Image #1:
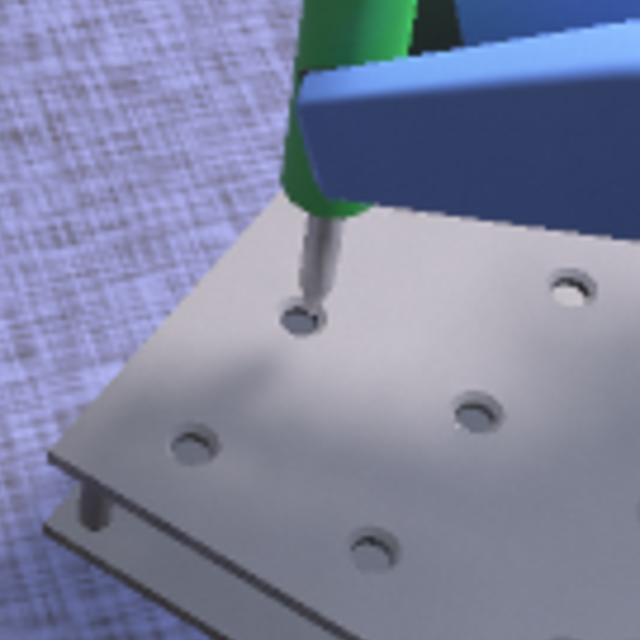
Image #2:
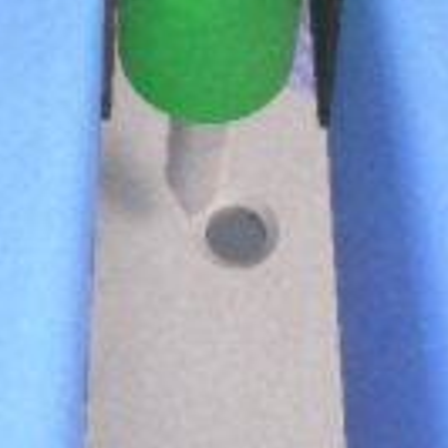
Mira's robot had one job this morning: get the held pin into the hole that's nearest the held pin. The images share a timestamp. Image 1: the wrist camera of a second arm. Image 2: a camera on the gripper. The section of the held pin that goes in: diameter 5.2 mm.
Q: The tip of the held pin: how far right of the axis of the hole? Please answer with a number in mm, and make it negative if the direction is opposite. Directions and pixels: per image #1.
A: 1.5
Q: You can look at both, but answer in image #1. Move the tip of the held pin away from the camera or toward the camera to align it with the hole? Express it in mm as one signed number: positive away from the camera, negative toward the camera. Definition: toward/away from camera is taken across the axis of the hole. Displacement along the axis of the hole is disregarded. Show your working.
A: Image #1: bottom at [311, 315], hole at [300, 316]
Image #2: bottom at [191, 215], hole at [236, 228]
Let g be the gap along the axis, d the offset away from image #1's camera, and s the offset to the right in image #1
s ≈ 1.5 mm
In image #1 it looks 0.6 mm out along the axis: 0.64 g + 0.77 d = 0.6
In image #2 it looks -4.1 mm across the axis (right is positive): 0.99 d + 0.14 s = -4.1
Solving: g = 6.2 mm, d = -4.4 mm
So: 4.4
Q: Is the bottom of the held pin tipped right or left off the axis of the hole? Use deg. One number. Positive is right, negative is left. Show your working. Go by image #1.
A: Bottom at [311, 315]
50 mm back along its center line: [348, 71]
If it were straight, that would be at [363, 73]
The difference has a component of 15.2 px left
At about 7.91 px/mm, that's 15.2 / 7.91 = 1.9 mm
Its tail end leans asin(1.9 / 50) = 2° that way, so its bottom points right
So: 2
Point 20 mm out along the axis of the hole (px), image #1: [318, 229]
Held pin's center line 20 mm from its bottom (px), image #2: [201, 103]
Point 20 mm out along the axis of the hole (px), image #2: [250, 130]
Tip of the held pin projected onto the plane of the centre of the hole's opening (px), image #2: [189, 243]
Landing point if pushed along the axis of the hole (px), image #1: [305, 340]
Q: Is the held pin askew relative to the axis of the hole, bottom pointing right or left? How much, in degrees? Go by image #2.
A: 0°
